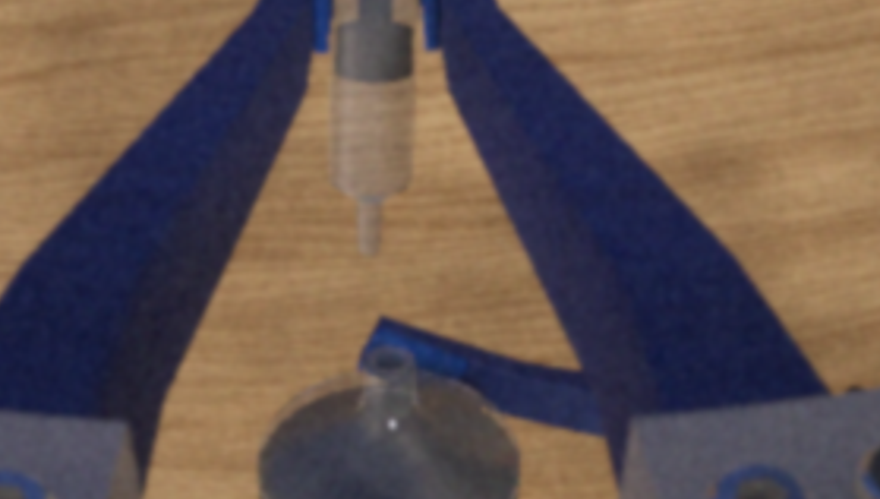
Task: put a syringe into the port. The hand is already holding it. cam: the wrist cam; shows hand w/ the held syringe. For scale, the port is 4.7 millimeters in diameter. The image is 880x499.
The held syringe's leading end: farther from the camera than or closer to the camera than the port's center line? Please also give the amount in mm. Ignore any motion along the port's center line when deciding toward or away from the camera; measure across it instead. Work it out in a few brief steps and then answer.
Tip at [368, 250], port at [388, 360]
Gap along the axis ≈ 24.3 mm
Pushed straight in, it lands at [370, 373]
Its miss has a component of 12.2 px closer to the camera
Scale that way ≈ 4.05 px/mm
Offset = 12.2 / 4.05 = 3.0 mm
Final answer: Closer, 3.0 mm
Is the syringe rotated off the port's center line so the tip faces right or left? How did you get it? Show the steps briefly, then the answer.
Tip at [368, 250]
30 mm back along its center line: [374, 54]
If it were straight, that would be at [366, 65]
The difference has a component of 7.6 px right
At about 7.39 px/mm, that's 7.6 / 7.39 = 1.0 mm
Its tail end leans asin(1.0 / 30) = 2° that way, so its tip points left
Final answer: Left
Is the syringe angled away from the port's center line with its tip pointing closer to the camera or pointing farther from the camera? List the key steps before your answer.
If it were straight, the syringe would be seen about 55° from end-on
It's seen about 63° from end-on
Its tail end leans 63 - 55 = 8° farther from the camera, so its tip points closer to the camera
Final answer: Closer
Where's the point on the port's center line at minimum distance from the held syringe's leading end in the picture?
[388, 238]
